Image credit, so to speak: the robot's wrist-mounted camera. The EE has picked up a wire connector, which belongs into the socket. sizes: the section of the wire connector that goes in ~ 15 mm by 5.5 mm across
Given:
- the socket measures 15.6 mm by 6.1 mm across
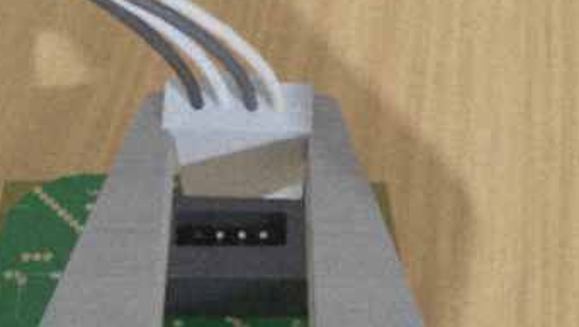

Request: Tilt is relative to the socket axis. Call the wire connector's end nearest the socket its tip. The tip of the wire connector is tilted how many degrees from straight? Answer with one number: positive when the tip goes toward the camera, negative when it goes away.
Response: -18°

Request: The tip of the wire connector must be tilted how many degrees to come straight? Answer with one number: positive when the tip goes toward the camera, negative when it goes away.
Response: +18°

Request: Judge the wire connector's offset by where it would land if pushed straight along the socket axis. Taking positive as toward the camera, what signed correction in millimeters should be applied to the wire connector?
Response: -4.6 mm

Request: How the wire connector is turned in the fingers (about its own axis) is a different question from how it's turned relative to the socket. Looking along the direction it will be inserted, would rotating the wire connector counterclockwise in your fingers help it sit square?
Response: Yes

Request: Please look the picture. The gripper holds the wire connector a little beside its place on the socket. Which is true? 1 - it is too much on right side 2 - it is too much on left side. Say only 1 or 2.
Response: 1

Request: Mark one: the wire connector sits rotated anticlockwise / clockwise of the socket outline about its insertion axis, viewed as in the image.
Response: clockwise

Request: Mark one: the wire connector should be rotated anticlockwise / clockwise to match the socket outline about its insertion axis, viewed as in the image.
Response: anticlockwise

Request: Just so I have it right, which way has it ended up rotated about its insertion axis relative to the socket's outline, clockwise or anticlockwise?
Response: Clockwise

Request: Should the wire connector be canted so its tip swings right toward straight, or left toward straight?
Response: Left
